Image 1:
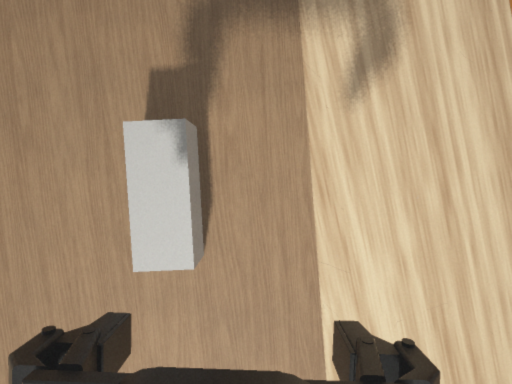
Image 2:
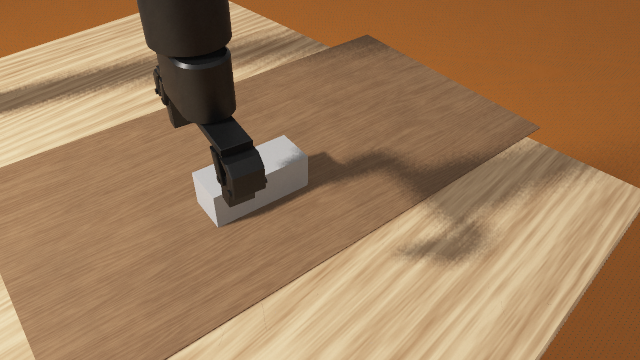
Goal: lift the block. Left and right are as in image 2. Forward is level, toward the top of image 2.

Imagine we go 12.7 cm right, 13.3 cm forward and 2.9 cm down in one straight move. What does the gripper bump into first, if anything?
Nothing
